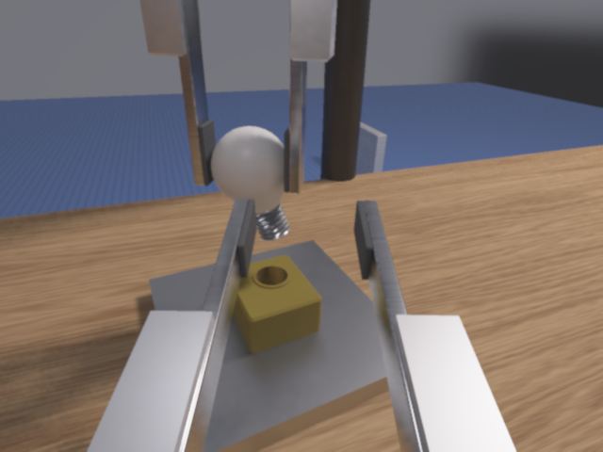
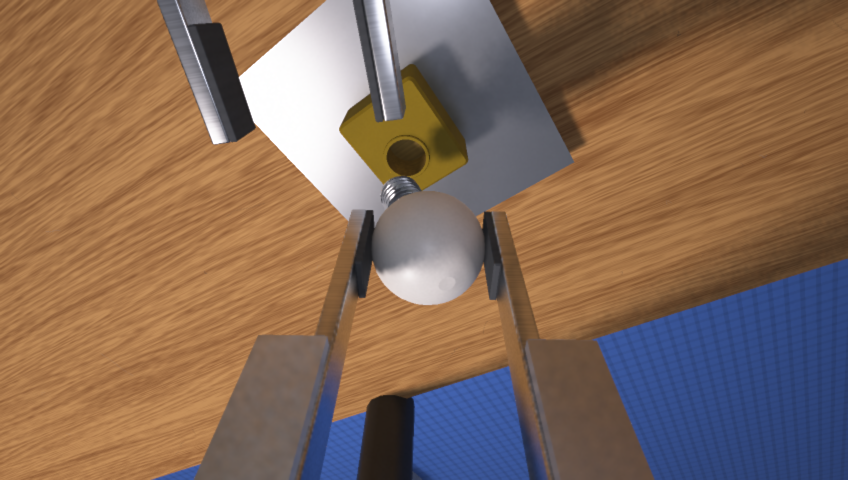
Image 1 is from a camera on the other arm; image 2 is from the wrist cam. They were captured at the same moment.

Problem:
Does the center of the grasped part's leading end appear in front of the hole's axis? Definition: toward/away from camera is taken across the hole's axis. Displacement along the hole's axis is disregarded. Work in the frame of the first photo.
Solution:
No

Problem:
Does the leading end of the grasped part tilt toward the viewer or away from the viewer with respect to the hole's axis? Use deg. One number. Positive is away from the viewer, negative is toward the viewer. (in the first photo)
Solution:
-5

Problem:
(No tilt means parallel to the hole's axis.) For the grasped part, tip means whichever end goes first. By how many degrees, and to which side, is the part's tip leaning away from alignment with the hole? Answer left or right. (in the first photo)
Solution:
17 degrees, right

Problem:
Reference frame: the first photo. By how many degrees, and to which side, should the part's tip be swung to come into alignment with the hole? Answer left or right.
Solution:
17 degrees, left
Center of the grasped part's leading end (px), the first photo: [275, 233]
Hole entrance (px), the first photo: [271, 275]
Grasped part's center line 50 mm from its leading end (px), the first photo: [243, 145]
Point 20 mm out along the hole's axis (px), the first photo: [271, 245]
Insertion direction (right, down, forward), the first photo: [-0.02, 0.87, 0.49]
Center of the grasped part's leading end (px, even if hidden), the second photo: [399, 193]
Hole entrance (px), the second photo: [406, 158]
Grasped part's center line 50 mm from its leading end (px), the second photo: [438, 267]
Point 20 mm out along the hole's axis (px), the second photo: [403, 178]
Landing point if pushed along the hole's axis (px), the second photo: [402, 166]
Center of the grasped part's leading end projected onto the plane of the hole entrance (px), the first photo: [276, 271]

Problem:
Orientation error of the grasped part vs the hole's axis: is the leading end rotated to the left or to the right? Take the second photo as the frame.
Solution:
Left

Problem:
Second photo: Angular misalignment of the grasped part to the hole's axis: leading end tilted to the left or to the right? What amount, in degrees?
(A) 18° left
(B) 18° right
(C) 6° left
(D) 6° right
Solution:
A
